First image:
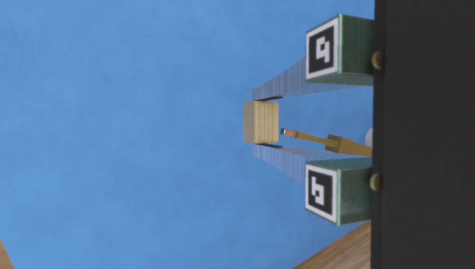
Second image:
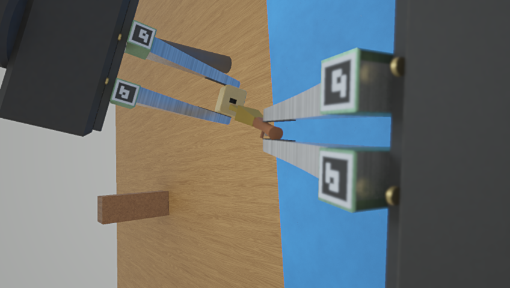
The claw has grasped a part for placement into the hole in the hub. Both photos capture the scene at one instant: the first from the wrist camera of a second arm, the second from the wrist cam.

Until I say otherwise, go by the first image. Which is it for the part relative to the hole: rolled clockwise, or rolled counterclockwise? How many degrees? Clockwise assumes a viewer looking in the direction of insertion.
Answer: Hard to tell from this view: somewhere between 25.0° clockwise and 9.0° counterclockwise. A closer look or another angle would help.
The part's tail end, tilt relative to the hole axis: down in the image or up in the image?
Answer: down
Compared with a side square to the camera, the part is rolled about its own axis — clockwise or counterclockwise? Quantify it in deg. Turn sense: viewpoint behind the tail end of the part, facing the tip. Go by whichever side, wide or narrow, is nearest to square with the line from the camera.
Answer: Can't tell exactly from this view: probably between 7.0° clockwise and 41.0° counterclockwise. A closer look or another angle would help.
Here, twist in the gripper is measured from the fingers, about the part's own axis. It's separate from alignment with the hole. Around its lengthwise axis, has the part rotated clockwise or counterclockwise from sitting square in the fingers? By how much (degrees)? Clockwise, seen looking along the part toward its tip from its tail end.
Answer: Hard to tell from this view: somewhere between 25.0° clockwise and 9.0° counterclockwise. A closer look or another angle would help.
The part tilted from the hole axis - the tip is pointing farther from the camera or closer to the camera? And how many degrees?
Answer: farther, 1.1°
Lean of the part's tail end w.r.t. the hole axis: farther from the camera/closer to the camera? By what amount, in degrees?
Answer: closer, 1.1°
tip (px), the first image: (282, 131)
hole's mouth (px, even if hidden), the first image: (272, 122)
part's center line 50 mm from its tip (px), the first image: (345, 146)
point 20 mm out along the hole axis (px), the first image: (299, 122)
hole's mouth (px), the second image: (233, 101)
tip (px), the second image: (233, 106)
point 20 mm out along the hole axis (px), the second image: (240, 99)
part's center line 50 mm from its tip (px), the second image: (250, 117)
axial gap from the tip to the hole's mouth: 7.2 mm
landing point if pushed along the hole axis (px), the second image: (231, 107)
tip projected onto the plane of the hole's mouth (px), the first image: (272, 131)
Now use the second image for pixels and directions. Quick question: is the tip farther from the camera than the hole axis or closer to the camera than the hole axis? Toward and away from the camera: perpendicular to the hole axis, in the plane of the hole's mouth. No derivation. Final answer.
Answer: closer
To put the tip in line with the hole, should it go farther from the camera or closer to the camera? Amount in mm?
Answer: farther, 3.1 mm
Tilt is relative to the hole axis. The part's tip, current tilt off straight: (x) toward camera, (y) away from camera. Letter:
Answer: y
